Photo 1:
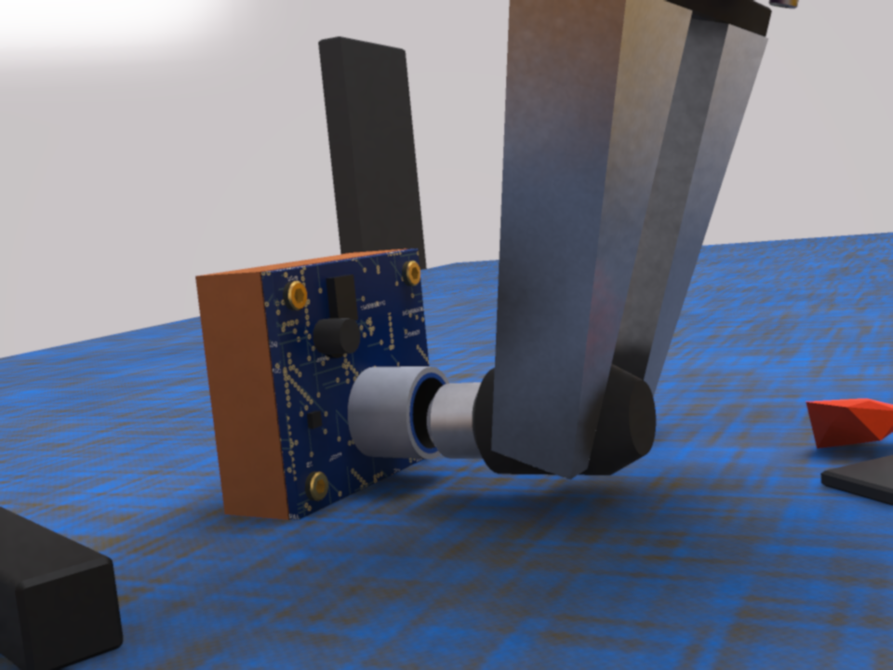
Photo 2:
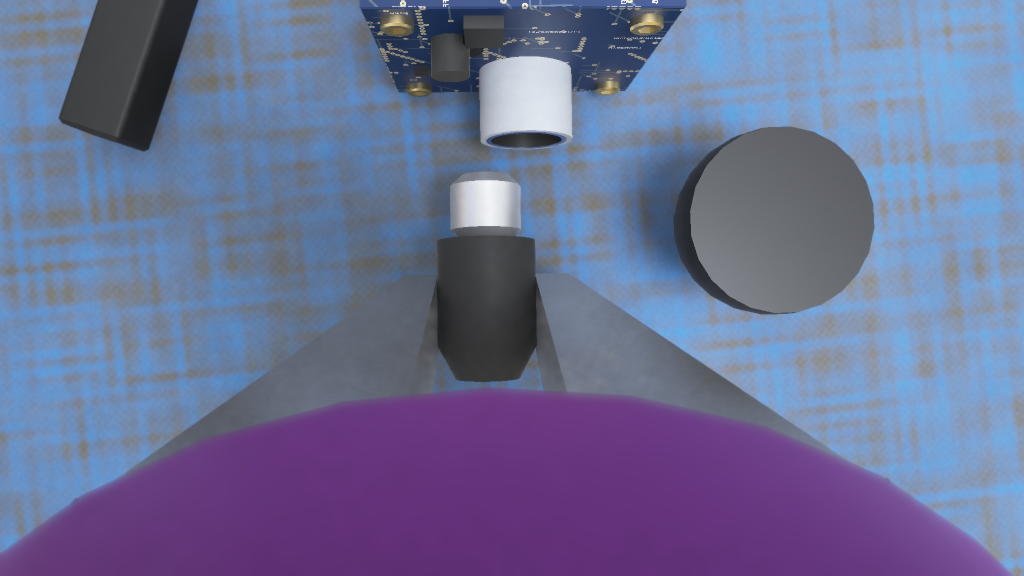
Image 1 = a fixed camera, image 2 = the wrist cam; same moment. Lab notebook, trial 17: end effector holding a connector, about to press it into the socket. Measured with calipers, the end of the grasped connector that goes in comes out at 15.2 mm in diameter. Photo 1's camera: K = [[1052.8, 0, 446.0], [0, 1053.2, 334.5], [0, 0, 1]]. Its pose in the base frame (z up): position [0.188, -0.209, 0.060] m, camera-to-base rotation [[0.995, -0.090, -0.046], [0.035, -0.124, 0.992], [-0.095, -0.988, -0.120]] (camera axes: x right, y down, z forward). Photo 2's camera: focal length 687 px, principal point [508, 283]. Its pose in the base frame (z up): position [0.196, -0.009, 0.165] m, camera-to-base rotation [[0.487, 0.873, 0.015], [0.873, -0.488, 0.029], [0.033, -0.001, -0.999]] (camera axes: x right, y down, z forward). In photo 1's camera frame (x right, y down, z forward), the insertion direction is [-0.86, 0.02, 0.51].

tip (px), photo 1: [440, 421]
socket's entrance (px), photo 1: [431, 412]
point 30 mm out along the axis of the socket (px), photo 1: [558, 415]
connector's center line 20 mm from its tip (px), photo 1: [528, 419]
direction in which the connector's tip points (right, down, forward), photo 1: [-0.85, 0.06, 0.52]
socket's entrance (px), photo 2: [526, 140]
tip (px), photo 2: [485, 176]
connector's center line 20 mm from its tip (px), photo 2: [486, 268]
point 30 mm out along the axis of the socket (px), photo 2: [528, 278]
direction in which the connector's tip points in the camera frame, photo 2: [-0.02, -1.00, 0.04]
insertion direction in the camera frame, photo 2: [-0.02, -1.00, 0.00]
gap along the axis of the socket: 7.8 mm
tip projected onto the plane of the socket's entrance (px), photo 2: [484, 140]
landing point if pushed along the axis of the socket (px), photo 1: [408, 420]
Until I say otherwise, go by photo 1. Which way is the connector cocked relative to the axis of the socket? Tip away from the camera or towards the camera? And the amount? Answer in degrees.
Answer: 0.6° away
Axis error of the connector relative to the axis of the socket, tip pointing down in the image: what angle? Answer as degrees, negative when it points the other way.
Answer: 2.0
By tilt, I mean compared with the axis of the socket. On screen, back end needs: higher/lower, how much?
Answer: Lower, 2.0°
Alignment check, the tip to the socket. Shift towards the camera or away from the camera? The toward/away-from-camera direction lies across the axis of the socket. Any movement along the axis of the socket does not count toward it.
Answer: away
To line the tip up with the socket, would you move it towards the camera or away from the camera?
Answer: away
